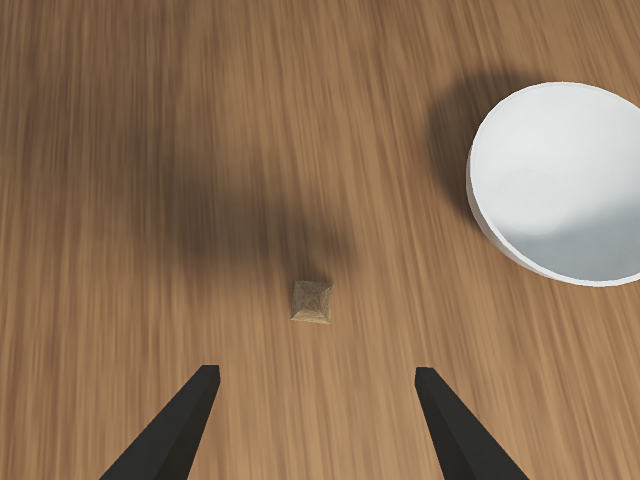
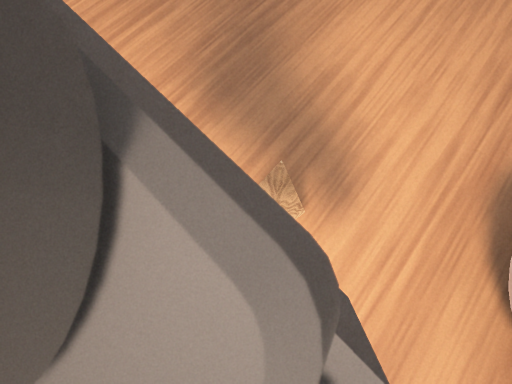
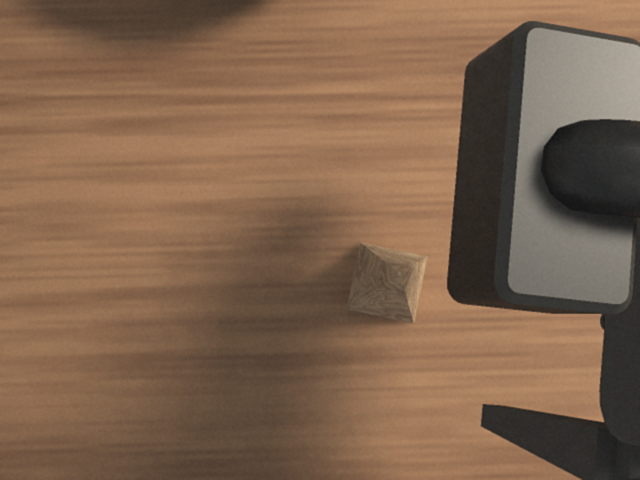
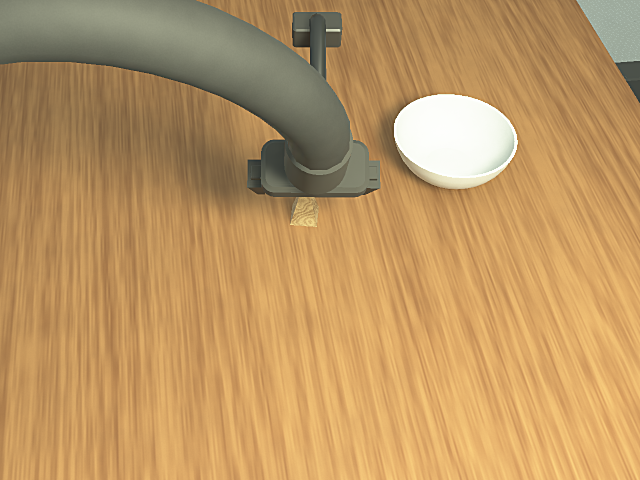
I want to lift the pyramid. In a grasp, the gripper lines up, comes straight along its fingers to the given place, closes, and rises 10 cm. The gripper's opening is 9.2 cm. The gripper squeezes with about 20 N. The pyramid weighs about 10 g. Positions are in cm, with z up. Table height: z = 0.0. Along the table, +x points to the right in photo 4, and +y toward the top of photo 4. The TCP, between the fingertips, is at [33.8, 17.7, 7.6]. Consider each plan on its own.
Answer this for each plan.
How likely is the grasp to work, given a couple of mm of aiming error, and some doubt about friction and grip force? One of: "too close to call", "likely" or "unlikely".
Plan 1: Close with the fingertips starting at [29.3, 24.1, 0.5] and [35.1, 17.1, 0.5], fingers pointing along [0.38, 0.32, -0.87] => unlikely
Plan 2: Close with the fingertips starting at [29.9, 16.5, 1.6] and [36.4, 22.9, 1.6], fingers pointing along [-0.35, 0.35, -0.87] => unlikely
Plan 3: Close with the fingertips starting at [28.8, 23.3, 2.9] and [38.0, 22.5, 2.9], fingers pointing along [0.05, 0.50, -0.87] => too close to call
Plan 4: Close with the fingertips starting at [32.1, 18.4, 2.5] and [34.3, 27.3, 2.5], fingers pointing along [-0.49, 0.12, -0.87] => likely
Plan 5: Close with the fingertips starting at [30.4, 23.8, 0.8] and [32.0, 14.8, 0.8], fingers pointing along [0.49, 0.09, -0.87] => unlikely
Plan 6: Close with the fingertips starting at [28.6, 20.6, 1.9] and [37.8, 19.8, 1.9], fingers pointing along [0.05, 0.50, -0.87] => likely
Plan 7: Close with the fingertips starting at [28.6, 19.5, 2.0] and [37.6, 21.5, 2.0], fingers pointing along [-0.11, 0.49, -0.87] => likely
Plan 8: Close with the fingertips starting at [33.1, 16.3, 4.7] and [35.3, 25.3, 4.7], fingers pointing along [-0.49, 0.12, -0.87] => unlikely
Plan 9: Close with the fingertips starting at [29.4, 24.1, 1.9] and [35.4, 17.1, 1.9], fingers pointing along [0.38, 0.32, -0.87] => unlikely
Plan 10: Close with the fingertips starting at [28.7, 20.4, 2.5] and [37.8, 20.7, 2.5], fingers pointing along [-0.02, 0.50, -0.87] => likely
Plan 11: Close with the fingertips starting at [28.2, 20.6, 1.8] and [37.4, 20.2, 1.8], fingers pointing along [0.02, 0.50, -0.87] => likely
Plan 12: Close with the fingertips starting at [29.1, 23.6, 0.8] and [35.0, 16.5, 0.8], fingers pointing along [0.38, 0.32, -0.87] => unlikely
